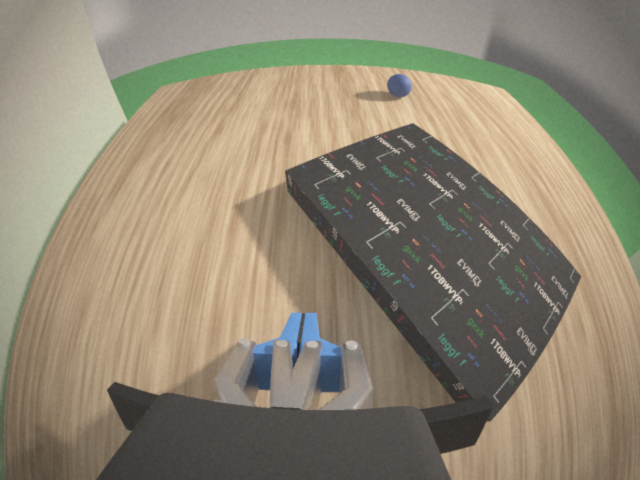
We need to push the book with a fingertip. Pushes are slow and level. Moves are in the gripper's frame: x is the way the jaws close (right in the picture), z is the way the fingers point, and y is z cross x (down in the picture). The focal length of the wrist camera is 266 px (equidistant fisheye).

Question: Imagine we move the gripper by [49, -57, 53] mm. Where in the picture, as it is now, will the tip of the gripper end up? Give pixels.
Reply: [380, 214]

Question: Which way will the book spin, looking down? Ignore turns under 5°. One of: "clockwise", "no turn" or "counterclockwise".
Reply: clockwise

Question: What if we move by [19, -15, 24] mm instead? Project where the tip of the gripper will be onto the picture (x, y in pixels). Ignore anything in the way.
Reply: [337, 287]
